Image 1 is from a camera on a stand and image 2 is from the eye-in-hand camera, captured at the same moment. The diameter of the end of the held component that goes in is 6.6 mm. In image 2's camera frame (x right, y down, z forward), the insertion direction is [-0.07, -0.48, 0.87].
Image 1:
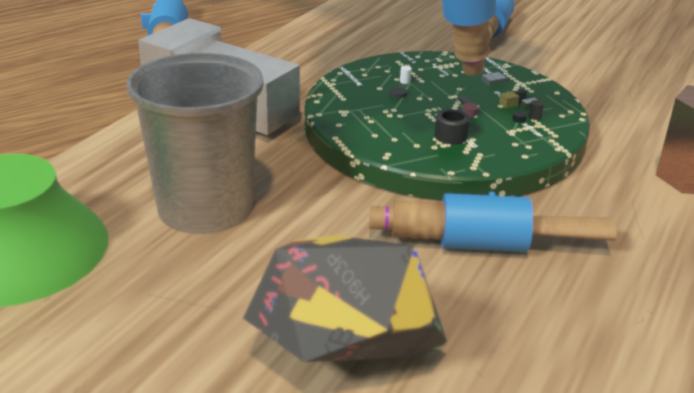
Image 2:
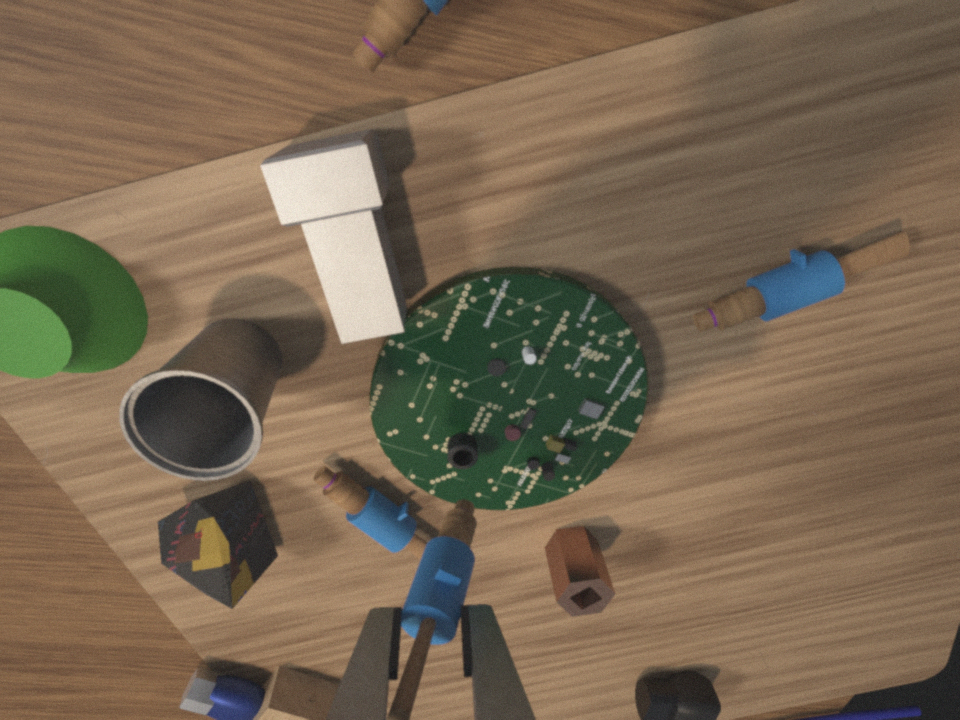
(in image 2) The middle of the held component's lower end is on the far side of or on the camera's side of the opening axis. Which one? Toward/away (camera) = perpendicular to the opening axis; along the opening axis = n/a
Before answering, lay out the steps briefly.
Image 2: tip at (465, 506), opening at (462, 457)
Image 1: tip at (473, 69), opening at (453, 115)
Let g be the gap along the axis, d the offset away from image 2's camera, and s the offset to the right in image 2
s ≈ -0.3 mm
In image 2 it looks 15.7 mm out along the axis: 0.63 g + 0.78 d = 15.7
In image 1 it looks 14.6 mm out along the axis: 0.89 g - 0.24 d + 0.38 s = 14.6
Solving: g = 18.0 mm, d = 5.6 mm
Final answer: far side
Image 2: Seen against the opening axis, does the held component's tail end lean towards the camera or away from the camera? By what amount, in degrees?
towards, 1°
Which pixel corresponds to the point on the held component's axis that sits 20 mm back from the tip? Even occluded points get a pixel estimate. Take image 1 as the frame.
(469, 12)
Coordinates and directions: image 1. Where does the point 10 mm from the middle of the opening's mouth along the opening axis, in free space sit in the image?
(456, 87)
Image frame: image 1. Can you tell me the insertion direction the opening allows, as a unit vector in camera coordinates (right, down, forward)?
[-0.03, 0.84, 0.54]
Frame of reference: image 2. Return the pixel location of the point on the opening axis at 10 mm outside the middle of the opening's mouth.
(464, 477)
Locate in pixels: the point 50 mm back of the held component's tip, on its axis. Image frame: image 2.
(420, 647)
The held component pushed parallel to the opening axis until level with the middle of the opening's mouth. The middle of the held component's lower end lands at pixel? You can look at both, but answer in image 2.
(462, 470)
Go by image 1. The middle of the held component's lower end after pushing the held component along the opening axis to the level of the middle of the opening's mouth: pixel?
(467, 121)
